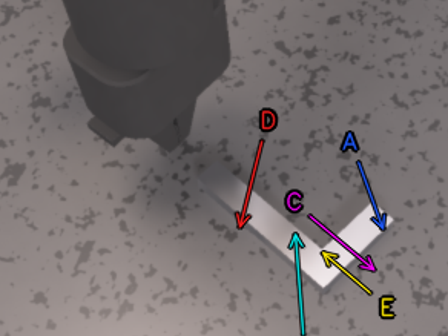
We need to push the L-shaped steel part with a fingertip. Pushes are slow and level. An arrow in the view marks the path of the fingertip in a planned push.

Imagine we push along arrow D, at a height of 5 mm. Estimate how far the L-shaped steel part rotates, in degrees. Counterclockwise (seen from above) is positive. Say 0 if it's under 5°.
28
